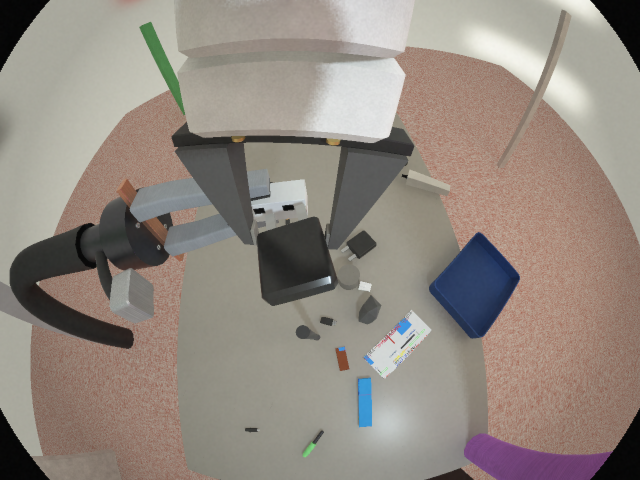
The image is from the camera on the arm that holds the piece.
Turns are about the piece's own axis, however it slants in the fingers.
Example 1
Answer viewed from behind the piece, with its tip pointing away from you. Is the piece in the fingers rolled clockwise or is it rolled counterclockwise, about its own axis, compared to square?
counterclockwise
